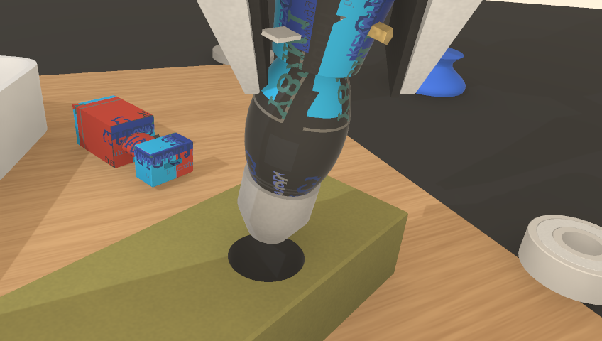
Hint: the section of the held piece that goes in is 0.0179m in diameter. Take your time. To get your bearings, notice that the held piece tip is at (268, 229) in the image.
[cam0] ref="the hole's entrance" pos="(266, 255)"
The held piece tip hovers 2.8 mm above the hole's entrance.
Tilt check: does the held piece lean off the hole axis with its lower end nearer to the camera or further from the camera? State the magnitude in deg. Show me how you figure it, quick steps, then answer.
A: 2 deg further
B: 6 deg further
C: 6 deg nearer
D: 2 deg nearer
If it were straight, the held piece would be seen about 55° from end-on
It's seen about 49° from end-on
Its back end leans 55 - 49 = 6° nearer to the camera, so its lower end points further from the camera
Answer: B
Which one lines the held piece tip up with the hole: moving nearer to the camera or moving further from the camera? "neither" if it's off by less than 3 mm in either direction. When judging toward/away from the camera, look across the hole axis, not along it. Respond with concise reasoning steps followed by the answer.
Lower end at (268, 229), hole at (266, 255)
Gap along the axis ≈ 2.8 mm
Pushed straight in, it lands at (267, 238)
Its miss has a component of 17.7 px further from the camera
Scale that way ≈ 2.51 px/mm
Offset = 17.7 / 2.51 = 7.1 mm
Answer: nearer
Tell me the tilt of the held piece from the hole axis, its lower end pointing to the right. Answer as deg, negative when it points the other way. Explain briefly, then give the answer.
Lower end at (268, 229)
50 mm back along its center line: (321, 37)
If it were straight, that would be at (284, 24)
The difference has a component of 36.9 px to the right
At about 5.08 px/mm, that's 36.9 / 5.08 = 7.3 mm
Its back end leans asin(7.3 / 50) = 8° that way, so its lower end points to the left
Answer: -8
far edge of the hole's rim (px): (268, 233)
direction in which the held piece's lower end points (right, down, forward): [-0.24, 0.80, 0.54]
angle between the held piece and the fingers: 32 deg
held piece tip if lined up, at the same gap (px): (267, 246)
